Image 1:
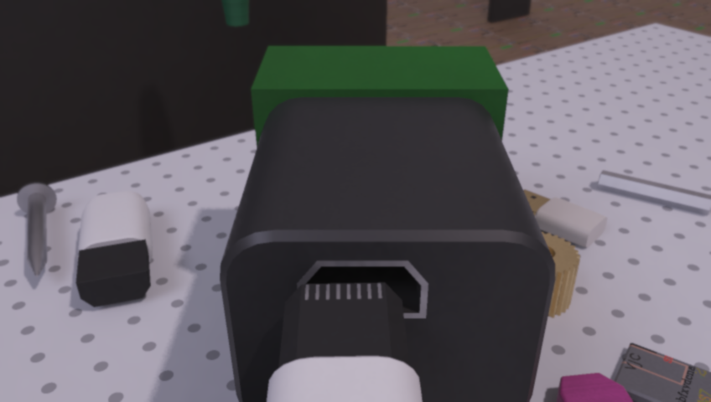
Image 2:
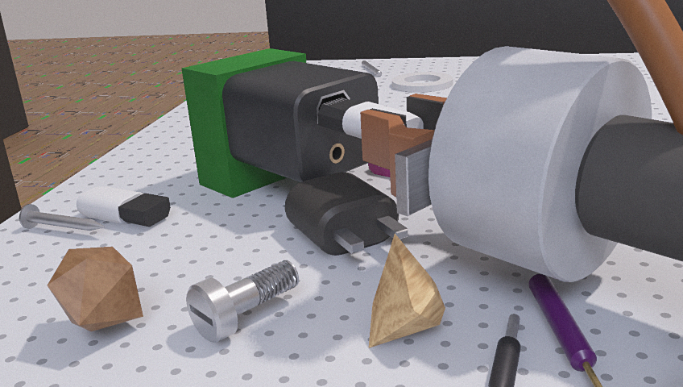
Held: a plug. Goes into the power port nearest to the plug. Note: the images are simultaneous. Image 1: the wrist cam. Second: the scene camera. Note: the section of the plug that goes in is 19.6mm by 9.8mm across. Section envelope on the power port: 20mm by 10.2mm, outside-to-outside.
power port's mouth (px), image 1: (362, 290)
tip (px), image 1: (343, 304)
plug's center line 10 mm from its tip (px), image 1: (344, 348)
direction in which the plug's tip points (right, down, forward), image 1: [-0.03, -0.57, 0.82]
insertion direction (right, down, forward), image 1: [0.00, -0.52, 0.86]
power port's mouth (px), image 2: (333, 105)
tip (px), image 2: (332, 110)
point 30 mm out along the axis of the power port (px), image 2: (378, 115)
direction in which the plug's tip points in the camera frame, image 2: [-0.71, -0.28, 0.64]
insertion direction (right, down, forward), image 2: [-0.69, -0.24, 0.68]
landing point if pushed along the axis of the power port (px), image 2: (329, 109)
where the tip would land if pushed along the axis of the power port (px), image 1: (344, 296)
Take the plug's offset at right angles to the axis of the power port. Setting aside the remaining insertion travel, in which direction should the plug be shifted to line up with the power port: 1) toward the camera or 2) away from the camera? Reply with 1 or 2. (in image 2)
2
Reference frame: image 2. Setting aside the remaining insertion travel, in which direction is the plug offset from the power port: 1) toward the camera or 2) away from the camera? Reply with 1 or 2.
1
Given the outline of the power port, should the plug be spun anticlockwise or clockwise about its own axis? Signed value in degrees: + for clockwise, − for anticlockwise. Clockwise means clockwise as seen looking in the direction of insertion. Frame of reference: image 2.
0
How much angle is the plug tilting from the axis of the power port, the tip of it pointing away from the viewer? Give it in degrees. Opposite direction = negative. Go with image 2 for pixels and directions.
-3
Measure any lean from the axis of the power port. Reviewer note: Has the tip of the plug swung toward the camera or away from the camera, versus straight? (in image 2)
The tip has swung 3° toward the camera.
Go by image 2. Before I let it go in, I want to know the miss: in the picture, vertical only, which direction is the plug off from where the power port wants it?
Down
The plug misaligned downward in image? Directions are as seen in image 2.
Yes
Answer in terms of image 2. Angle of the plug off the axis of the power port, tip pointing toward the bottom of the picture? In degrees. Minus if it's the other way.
-3
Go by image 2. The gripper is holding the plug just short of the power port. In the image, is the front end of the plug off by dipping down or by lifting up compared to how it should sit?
up
